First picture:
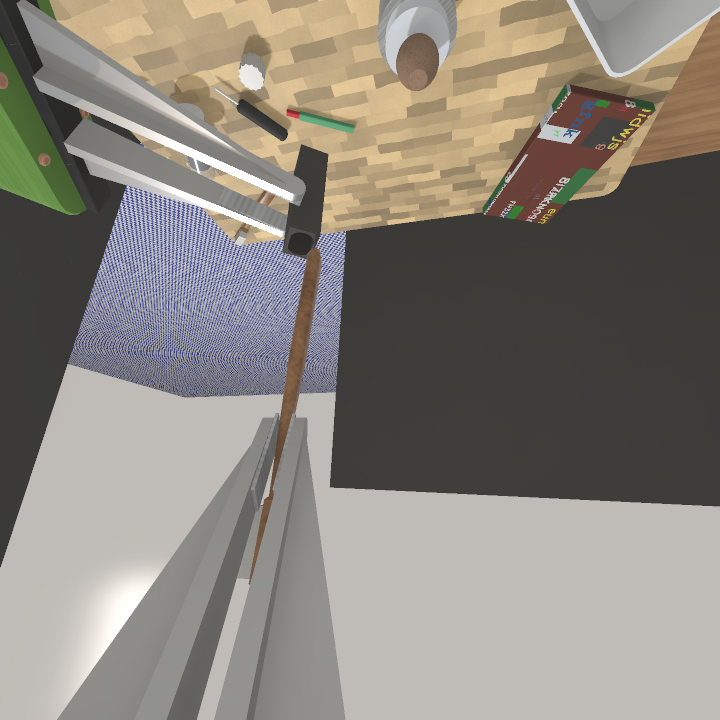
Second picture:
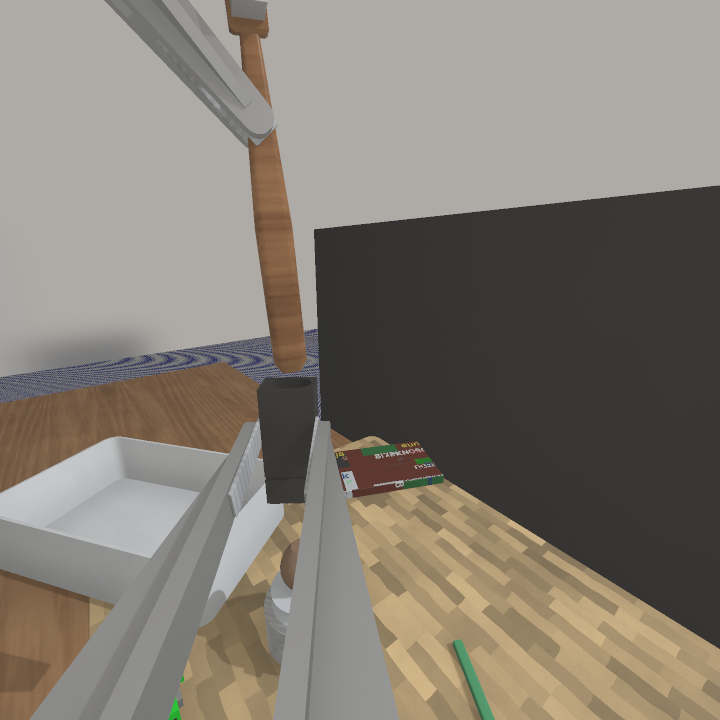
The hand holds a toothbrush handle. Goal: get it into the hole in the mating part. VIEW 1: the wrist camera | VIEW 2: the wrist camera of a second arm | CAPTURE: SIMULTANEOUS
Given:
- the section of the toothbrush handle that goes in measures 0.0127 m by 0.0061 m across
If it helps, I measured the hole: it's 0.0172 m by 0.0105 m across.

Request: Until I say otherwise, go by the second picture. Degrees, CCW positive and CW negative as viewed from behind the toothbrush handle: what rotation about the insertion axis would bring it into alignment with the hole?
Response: -18°
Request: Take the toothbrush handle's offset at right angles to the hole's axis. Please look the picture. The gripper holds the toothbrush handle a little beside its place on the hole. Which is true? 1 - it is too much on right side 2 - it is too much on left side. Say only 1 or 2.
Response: 1
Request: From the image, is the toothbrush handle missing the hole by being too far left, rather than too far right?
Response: No
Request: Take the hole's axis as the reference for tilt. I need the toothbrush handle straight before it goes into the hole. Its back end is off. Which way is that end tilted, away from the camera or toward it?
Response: Toward the camera.
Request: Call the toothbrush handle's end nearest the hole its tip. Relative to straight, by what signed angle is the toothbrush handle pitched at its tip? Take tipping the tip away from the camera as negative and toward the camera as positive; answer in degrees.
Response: -3°
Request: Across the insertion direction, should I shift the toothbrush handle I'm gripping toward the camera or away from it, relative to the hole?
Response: I should shift it toward the camera.
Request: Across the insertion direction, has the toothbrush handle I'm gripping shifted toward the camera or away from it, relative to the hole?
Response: It has shifted away from the camera.
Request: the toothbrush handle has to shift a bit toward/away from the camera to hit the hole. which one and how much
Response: toward, 7 mm
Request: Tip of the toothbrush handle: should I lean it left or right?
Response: Left.
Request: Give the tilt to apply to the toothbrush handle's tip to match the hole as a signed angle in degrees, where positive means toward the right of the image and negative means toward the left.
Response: -3°
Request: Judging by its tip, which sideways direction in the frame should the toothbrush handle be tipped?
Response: Left
